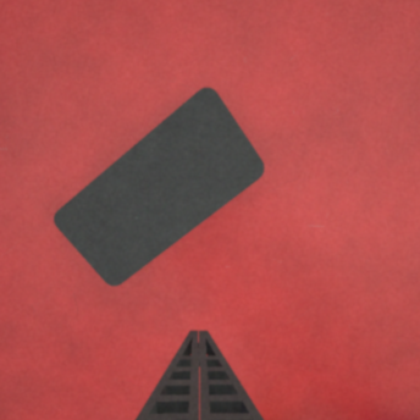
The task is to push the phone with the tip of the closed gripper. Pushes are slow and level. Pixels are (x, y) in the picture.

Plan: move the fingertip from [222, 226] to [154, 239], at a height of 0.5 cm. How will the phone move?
It slides, and turns clockwise by about 10° (seen from above).
